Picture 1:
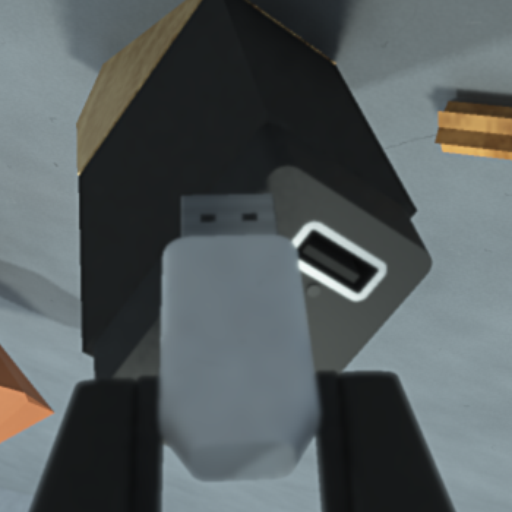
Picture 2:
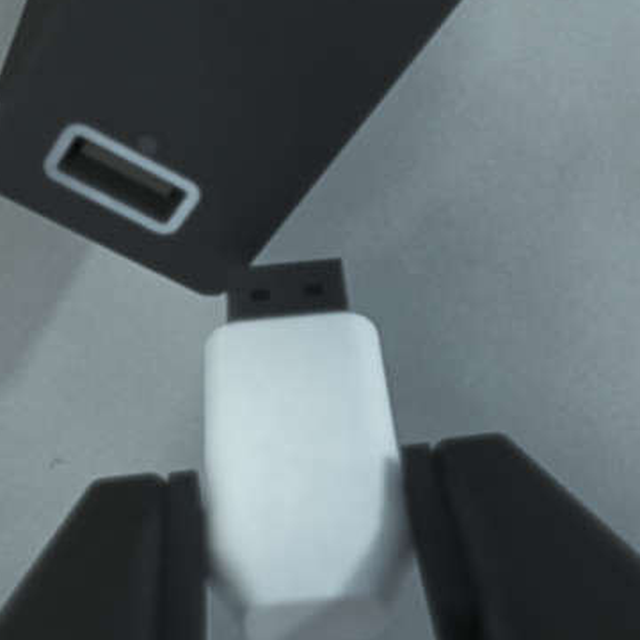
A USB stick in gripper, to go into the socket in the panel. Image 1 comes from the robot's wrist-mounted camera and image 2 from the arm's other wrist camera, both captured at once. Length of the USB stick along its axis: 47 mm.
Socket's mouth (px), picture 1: [336, 262]
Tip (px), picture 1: [227, 208]
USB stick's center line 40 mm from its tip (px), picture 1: [239, 415]
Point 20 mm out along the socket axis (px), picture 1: [367, 340]
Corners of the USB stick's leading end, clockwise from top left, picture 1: [181, 194], [273, 192], [273, 221], [182, 223]
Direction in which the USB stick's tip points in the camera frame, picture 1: [-0.09, -0.63, 0.77]
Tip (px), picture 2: [285, 280]
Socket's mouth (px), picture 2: [122, 180]
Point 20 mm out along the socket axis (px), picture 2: [95, 310]
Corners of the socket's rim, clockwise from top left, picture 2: [76, 132], [190, 192], [165, 226], [53, 168]
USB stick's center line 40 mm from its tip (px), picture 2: [309, 558]
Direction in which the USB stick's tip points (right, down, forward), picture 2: [-0.07, -0.61, 0.79]
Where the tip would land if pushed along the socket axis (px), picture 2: [286, 262]
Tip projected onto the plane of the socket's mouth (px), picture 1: [225, 198]

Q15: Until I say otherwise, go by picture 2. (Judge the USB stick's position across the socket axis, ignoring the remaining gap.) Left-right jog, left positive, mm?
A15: 17.6 mm

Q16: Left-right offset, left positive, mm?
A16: -17.6 mm

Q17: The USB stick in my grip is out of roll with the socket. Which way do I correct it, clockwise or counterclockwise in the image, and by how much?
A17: Clockwise, by 37°.

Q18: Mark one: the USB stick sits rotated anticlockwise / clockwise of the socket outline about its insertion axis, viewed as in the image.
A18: anticlockwise

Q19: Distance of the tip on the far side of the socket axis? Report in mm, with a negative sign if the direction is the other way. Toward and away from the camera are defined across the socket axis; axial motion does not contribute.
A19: 7.4

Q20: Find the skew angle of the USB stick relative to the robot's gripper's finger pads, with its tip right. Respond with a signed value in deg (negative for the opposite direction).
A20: 1

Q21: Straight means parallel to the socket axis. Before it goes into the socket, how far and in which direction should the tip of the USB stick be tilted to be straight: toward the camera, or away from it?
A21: 6° toward the camera

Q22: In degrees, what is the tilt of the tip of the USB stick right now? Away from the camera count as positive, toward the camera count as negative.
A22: +6°

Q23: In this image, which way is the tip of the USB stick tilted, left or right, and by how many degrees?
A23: Left, 4 degrees

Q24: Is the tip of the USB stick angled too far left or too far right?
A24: Too far left

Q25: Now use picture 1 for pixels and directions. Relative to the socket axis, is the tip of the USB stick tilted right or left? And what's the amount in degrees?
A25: Right, 6°

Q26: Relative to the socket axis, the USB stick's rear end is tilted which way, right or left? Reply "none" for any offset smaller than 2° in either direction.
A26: Left
